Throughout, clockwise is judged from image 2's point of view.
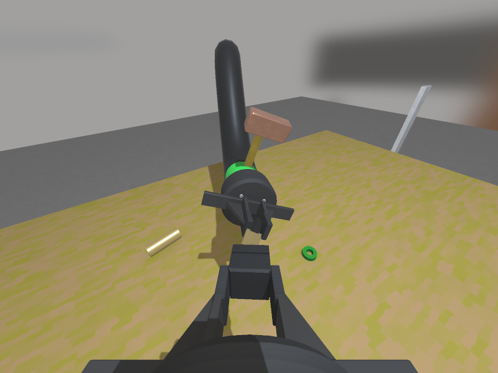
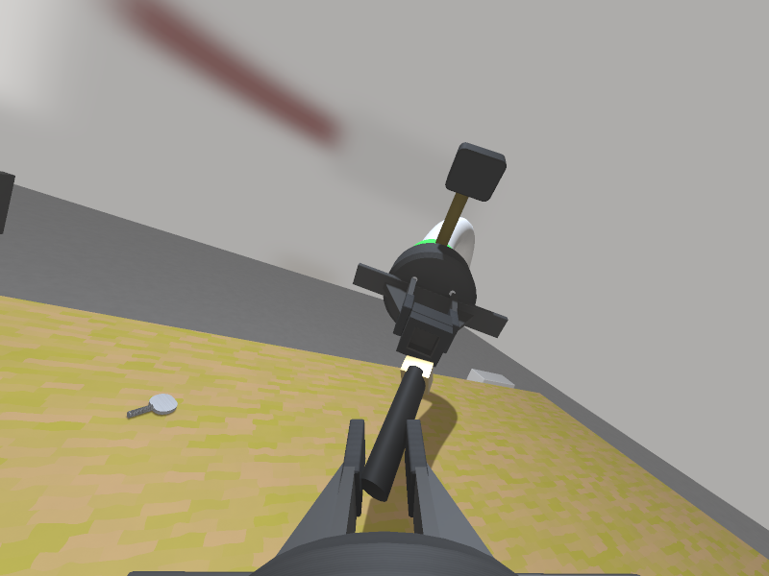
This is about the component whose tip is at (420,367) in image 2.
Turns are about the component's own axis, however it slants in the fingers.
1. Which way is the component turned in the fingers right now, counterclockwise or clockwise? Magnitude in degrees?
counterclockwise, 6 deg
